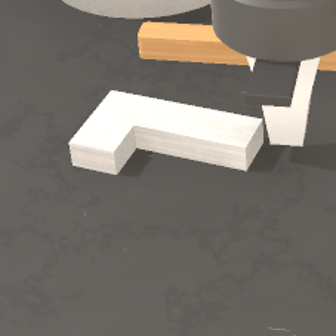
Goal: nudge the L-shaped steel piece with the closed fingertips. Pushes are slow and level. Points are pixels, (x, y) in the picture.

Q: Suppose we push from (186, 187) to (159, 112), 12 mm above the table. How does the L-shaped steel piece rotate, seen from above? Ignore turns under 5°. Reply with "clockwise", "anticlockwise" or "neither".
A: anticlockwise
